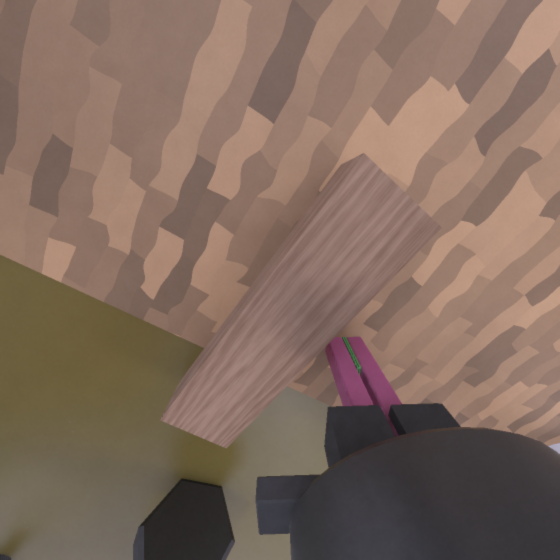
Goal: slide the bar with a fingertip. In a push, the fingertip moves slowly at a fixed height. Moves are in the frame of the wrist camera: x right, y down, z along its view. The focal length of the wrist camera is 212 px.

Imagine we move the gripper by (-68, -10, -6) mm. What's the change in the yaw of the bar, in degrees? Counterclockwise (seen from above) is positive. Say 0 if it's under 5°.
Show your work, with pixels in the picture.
The push goes from (342, 344) to (230, 329).
In the picture, it goes mostly left.
The center of mass is at (276, 324). Projected to the push's height, it's at (276, 316).
The push's line passes below the center of mass.
Pushing left, below the center of mass, turns it clockwise.
Answer: -30

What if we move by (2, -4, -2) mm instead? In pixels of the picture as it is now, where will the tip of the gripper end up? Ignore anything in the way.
(347, 338)

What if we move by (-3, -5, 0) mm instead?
(337, 336)

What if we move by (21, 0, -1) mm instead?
(377, 345)
